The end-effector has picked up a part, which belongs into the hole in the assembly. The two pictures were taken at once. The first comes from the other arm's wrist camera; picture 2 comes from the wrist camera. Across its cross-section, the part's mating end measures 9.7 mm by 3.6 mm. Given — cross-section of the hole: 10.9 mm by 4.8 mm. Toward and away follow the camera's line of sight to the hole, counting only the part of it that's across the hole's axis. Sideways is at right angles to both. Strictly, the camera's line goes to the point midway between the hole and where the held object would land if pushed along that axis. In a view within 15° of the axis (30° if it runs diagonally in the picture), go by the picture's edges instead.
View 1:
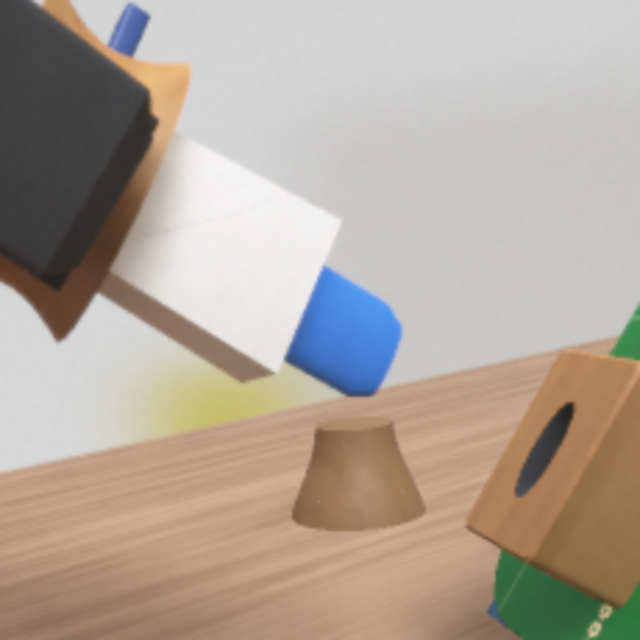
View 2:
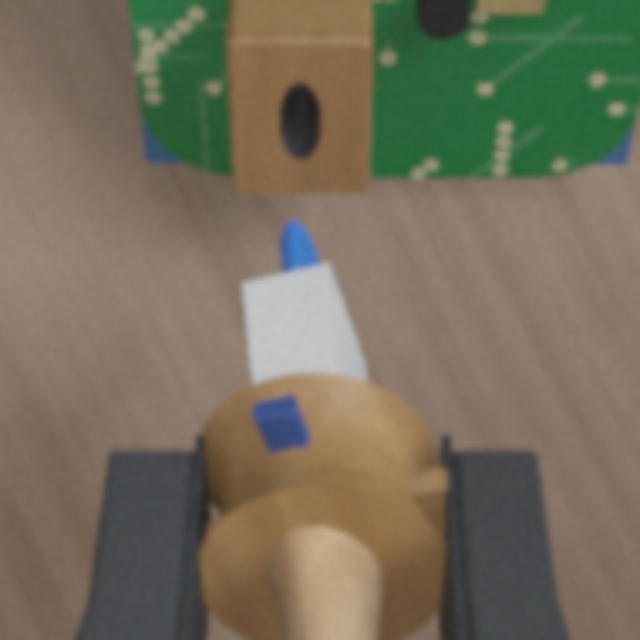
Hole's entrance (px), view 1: (544, 449)
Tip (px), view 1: (386, 361)
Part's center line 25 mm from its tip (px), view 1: (160, 229)
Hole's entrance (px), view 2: (300, 122)
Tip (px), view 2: (300, 246)
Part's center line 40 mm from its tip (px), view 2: (325, 567)
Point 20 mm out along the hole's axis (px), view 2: (298, 247)
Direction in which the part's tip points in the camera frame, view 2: [-0.07, -0.76, 0.65]
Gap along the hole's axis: 19.8 mm
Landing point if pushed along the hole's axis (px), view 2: (302, 122)
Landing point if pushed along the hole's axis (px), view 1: (544, 450)
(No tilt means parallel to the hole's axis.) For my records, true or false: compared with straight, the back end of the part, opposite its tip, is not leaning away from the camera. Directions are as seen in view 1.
True
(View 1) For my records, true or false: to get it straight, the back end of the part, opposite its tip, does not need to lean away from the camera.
False
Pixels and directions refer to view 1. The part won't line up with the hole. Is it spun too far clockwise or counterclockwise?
It's spun 14.7° too far counterclockwise.
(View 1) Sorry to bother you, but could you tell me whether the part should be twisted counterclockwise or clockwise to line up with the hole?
Clockwise
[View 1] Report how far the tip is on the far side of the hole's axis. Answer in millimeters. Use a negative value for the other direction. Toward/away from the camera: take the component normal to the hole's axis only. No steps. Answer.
-0.2
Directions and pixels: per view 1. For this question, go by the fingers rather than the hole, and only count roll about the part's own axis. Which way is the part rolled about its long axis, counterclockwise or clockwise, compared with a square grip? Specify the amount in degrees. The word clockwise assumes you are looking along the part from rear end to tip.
Counterclockwise, 14.7 degrees
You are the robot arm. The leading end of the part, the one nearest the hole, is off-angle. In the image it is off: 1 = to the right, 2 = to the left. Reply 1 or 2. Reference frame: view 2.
2
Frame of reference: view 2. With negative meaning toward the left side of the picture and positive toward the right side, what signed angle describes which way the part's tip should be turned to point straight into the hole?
+3.6°
